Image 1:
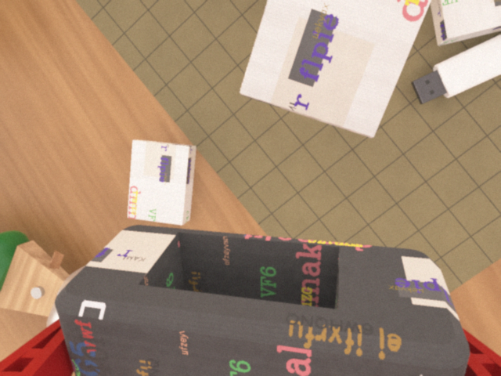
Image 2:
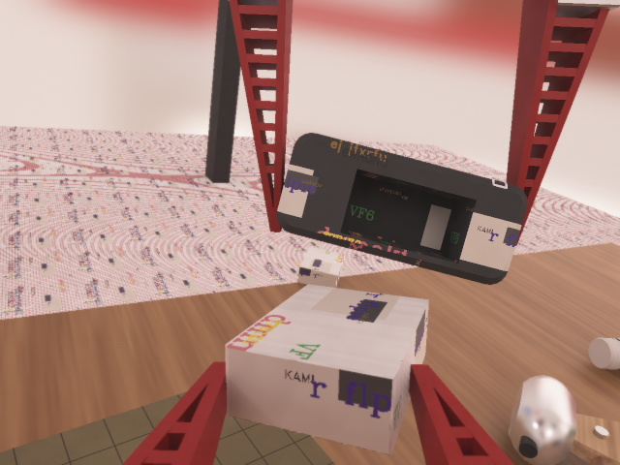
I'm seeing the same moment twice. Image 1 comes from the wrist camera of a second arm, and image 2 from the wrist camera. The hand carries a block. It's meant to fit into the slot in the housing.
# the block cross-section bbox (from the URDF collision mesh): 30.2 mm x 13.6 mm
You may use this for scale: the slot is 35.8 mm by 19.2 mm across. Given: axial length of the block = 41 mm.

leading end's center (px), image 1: (302, 113)
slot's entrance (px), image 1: (245, 264)
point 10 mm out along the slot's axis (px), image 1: (243, 219)
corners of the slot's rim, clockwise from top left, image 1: (178, 232), (339, 247), (338, 309), (138, 284)
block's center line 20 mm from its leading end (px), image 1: (335, 22)
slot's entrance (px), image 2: (408, 216)
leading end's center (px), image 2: (365, 317)
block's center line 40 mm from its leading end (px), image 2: (306, 394)
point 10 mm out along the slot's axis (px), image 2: (414, 218)
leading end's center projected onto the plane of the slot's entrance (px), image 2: (357, 297)
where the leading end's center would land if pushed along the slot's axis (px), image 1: (300, 206)

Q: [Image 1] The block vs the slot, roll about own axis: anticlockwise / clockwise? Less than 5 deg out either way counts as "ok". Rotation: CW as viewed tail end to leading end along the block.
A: anticlockwise

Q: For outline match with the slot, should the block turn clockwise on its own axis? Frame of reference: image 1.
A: yes

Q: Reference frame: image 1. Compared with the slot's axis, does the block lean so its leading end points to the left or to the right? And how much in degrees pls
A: left, 19 deg

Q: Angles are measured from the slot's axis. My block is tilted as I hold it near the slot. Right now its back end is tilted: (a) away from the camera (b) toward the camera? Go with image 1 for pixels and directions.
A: a

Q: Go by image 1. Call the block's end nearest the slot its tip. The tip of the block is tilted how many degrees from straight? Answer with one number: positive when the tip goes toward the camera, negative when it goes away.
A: +8°

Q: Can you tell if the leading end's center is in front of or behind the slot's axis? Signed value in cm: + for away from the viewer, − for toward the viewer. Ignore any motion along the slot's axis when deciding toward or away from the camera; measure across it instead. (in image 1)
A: 2.5

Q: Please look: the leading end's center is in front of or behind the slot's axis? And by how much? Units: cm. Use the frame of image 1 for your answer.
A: behind, 2.5 cm

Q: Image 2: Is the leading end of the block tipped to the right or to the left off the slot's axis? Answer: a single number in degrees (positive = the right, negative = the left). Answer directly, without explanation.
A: 20
